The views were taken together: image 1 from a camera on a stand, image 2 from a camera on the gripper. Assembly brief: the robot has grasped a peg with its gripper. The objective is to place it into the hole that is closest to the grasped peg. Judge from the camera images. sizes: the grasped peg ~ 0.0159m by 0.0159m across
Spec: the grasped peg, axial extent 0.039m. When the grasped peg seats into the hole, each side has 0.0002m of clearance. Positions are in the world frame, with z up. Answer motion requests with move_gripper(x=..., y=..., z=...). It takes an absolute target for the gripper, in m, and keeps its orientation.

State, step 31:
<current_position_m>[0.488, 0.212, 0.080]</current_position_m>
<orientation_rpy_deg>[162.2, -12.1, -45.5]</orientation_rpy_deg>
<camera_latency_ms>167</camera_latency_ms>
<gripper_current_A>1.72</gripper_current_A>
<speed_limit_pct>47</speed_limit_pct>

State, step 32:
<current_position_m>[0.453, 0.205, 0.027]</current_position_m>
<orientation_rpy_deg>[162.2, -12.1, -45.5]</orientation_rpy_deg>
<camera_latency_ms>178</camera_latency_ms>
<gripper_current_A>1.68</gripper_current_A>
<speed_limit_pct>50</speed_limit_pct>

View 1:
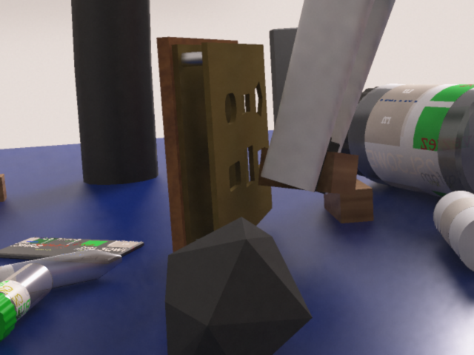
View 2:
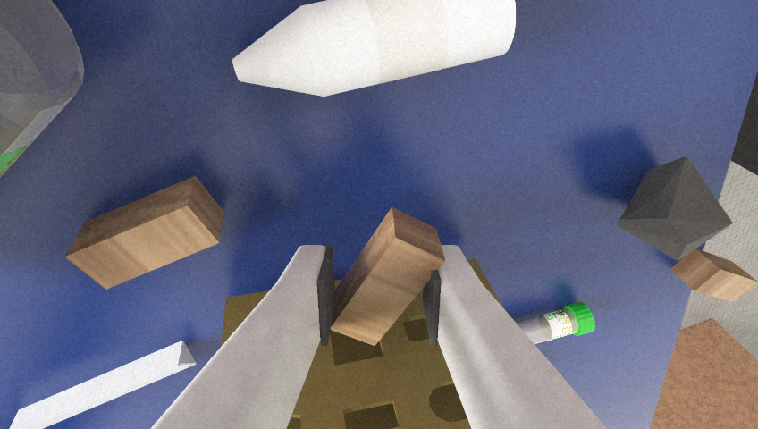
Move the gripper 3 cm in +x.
move_gripper(x=0.483, y=0.205, z=0.027)
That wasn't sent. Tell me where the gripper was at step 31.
[0.488, 0.212, 0.080]
